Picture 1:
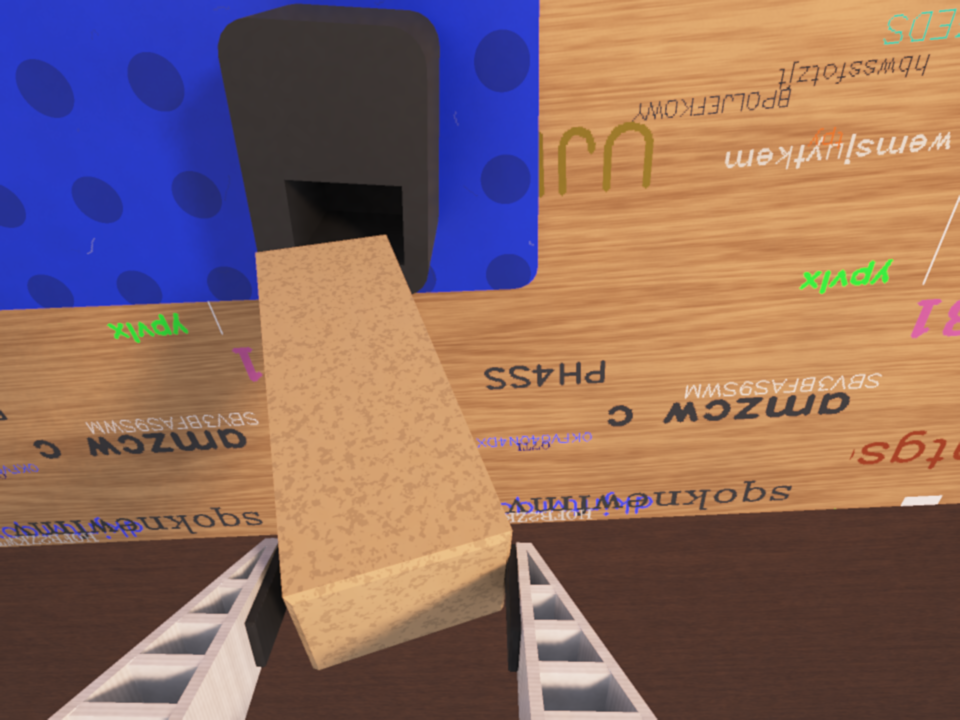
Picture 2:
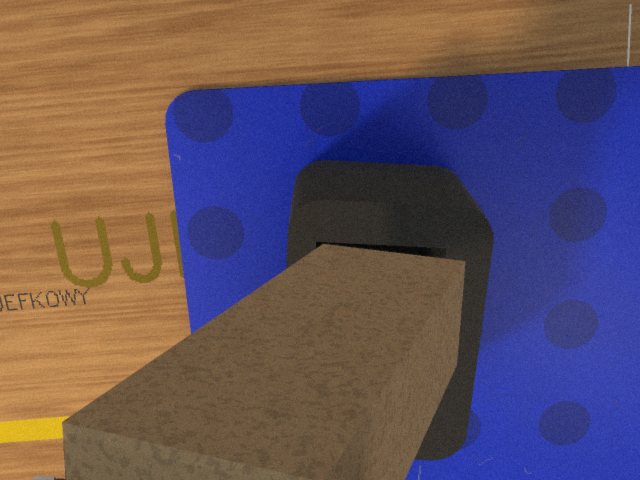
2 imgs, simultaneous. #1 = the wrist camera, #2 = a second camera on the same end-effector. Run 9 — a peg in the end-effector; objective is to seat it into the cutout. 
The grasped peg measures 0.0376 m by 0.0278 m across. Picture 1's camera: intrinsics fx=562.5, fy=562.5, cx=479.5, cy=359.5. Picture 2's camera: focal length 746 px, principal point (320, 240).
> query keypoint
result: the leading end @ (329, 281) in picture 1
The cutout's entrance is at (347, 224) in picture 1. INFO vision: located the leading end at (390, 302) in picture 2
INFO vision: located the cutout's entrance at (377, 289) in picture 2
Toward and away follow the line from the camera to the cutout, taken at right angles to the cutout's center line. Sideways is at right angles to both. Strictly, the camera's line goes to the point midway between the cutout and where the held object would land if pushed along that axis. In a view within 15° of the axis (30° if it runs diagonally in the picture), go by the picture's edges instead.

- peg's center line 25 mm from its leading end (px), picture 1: (341, 329)
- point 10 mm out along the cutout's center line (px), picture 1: (340, 236)
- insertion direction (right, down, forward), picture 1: [0.02, -0.59, 0.81]
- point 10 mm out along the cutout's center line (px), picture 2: (380, 303)
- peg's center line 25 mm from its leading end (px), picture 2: (362, 334)
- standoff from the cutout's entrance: 26.2 mm
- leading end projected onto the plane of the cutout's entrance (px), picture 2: (382, 265)
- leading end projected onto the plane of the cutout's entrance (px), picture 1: (346, 245)

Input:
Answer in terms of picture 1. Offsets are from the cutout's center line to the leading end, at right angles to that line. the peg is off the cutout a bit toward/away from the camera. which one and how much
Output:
away, 7.2 mm

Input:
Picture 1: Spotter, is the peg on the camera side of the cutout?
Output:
No

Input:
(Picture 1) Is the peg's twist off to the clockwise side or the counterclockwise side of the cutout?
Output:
counterclockwise

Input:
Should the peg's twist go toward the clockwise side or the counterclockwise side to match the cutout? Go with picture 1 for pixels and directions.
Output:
clockwise

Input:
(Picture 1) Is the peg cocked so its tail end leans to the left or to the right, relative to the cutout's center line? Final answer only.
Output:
right

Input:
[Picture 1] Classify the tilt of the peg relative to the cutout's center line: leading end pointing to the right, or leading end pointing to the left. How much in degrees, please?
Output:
20 degrees left
